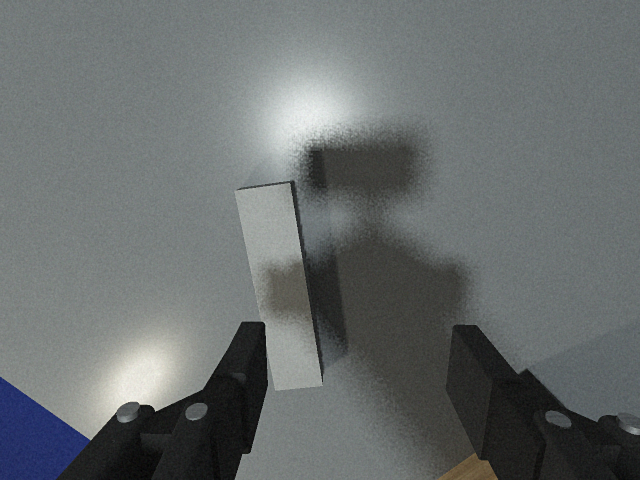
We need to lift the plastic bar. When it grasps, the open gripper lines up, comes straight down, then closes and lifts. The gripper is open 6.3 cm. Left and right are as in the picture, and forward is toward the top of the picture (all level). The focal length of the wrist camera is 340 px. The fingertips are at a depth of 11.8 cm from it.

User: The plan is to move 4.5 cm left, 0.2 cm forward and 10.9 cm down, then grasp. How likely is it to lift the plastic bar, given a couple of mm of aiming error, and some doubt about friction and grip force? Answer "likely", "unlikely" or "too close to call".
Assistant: likely

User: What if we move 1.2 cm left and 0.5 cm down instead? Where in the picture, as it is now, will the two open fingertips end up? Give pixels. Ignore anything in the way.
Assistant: (235, 346) and (409, 349)
